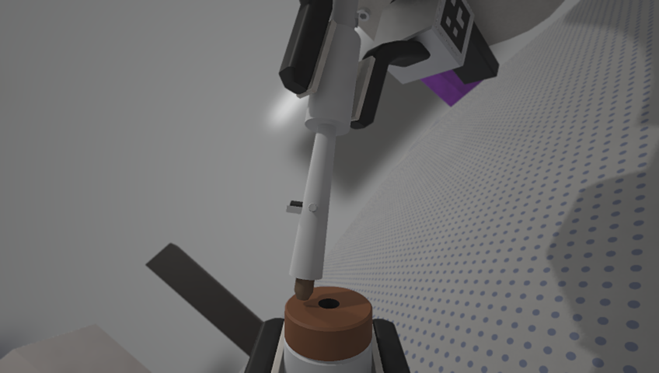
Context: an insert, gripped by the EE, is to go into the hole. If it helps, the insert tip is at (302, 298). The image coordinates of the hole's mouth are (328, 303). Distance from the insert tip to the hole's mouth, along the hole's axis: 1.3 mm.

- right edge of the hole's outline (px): (339, 303)
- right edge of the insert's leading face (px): (308, 299)
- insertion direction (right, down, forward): [-0.02, 1.00, 0.02]
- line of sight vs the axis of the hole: 64°
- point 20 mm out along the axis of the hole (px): (330, 206)
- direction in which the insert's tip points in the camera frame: [-0.13, 0.98, -0.14]
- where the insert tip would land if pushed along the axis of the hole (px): (302, 304)
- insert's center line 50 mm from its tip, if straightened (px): (306, 49)
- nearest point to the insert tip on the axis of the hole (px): (328, 297)

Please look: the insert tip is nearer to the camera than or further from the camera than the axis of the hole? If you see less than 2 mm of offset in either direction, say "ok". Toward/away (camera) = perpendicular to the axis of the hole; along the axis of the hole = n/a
ok

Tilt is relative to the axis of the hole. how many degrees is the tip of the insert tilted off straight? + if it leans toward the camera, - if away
+9°

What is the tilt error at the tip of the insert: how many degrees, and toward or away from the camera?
9° toward the camera

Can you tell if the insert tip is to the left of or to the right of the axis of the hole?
left

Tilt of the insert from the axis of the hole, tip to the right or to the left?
left

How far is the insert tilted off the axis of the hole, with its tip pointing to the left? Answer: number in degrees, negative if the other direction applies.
7
